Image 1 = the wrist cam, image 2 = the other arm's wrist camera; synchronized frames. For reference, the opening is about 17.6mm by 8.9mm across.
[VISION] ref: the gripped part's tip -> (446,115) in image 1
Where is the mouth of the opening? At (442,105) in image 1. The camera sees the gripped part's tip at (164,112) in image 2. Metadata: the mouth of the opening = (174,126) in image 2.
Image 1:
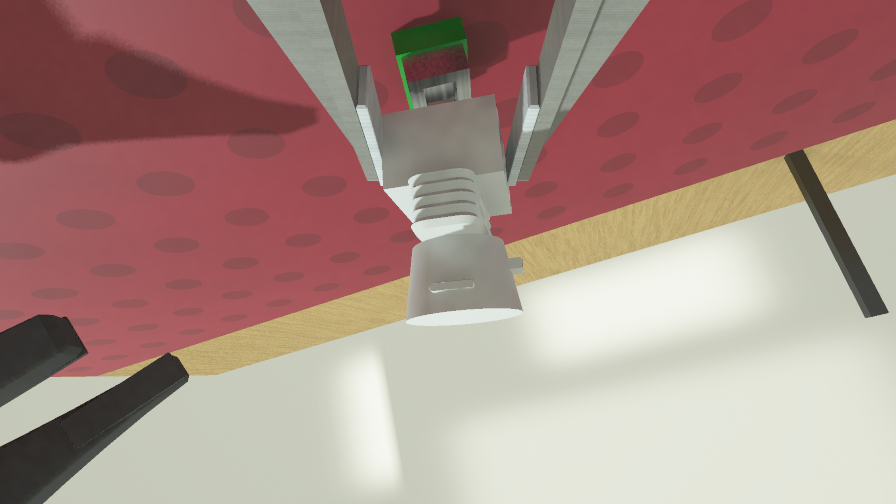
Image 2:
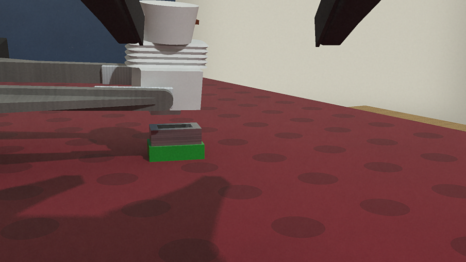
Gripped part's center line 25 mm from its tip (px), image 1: (454,203)
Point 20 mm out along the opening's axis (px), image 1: (458,166)
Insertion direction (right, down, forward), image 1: [-0.22, -0.93, 0.31]
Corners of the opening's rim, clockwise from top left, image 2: (156,125), (190,123), (192,127), (158,128)
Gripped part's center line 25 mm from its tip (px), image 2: (166,64)
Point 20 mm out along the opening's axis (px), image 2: (174,87)
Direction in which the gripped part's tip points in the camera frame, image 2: [-0.09, 0.94, 0.33]
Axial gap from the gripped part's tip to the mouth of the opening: 7.1 mm
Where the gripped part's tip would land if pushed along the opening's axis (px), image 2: (164,126)
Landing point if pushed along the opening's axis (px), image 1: (440,93)
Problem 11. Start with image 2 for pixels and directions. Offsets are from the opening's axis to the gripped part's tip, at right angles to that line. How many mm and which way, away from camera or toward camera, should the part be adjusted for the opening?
0.6 mm away from the camera.
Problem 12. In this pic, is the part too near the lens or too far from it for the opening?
Too near
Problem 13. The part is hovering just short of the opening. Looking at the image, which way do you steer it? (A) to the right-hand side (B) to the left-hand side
A
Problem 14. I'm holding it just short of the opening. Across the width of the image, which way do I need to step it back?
To the right.
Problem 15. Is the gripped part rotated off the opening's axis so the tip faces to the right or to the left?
Left
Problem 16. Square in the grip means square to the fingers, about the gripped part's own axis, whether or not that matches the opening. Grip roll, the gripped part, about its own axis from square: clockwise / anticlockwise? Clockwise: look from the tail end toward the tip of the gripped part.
Anticlockwise
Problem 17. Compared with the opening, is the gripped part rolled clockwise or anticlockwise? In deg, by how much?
7° anticlockwise
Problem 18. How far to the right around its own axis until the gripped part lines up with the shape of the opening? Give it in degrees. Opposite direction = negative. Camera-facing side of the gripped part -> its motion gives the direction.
-7
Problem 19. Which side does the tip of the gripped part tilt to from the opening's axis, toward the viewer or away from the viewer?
Away
